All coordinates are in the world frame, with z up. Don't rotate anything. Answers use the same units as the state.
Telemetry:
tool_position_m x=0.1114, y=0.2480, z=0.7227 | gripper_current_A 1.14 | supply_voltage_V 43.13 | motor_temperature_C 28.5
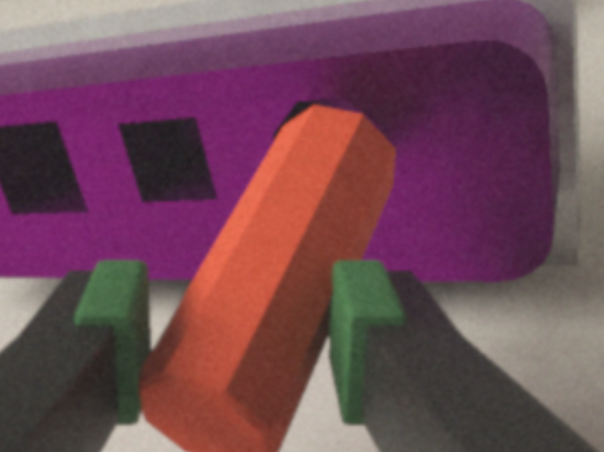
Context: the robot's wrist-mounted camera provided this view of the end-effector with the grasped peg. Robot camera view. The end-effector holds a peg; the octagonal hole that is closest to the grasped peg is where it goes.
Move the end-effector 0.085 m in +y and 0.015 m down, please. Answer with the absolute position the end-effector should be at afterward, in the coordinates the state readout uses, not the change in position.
x=0.1114, y=0.3330, z=0.7077
